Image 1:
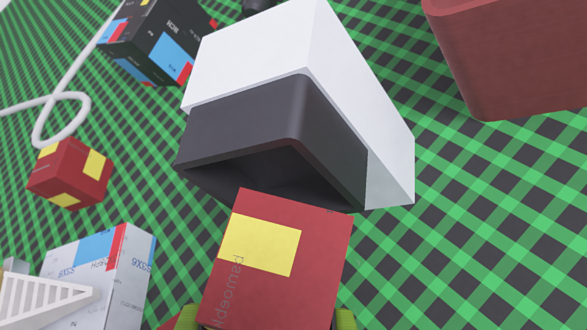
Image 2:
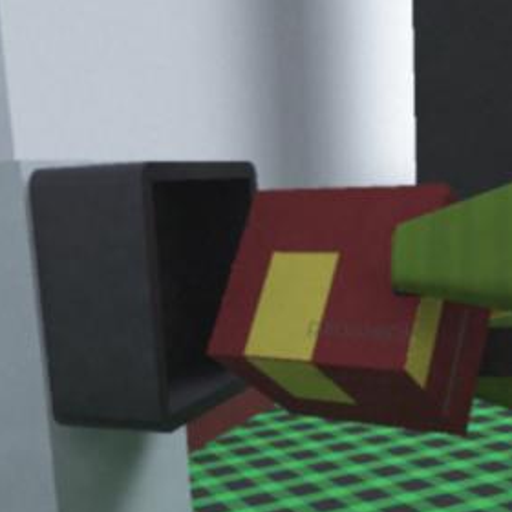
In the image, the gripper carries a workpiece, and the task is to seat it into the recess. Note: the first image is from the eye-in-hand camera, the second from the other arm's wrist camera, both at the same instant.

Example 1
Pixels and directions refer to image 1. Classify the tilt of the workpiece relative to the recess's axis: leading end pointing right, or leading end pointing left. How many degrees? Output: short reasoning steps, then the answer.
Leading end at (295, 220)
20 mm back along its center line: (274, 297)
If it were straight, that would be at (284, 297)
The difference has a component of 10.3 px left
At about 4.21 px/mm, that's 10.3 / 4.21 = 2.4 mm
Its back end leans asin(2.4 / 20) = 7° that way, so its leading end points right
Final answer: 7° right

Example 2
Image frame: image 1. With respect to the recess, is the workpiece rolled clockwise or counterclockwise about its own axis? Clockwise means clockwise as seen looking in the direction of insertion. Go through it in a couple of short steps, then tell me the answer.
Across its leading end, its midline runs from (244, 206) to (347, 233)
Matched to the recess, that would run from (255, 218) to (341, 221)
So it's rolled about 34° clockwise
Final answer: Clockwise

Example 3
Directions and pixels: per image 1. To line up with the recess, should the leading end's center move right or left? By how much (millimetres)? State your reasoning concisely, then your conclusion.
Leading end at (295, 220), recess at (271, 189)
Gap along the axis ≈ 7.6 mm
Pushed straight in, it lands at (299, 193)
Its miss has a component of 28.4 px right
Scale that way ≈ 3.77 px/mm
Offset = 28.4 / 3.77 = 7.5 mm
Final answer: 7.5 mm left

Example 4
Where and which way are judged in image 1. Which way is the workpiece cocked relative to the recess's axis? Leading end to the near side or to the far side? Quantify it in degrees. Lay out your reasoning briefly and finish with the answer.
Leading end at (295, 220)
20 mm back along its center line: (274, 297)
If it were straight, that would be at (284, 297)
The difference has a component of 2.3 px to the far side
At about 1.1 px/mm, that's 2.3 / 1.1 = 2.1 mm
Its back end leans asin(2.1 / 20) = 6° that way, so its leading end points to the near side
Final answer: 6° to the near side
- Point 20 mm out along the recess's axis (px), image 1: (258, 261)
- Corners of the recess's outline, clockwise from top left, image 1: (182, 169), (290, 144), (355, 208), (257, 222)
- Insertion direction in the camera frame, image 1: [0.13, -0.85, 0.51]
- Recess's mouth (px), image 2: (213, 285)
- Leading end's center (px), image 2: (274, 308)
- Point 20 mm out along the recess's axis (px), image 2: (333, 285)
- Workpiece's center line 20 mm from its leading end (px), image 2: (387, 313)
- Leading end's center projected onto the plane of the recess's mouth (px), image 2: (232, 307)
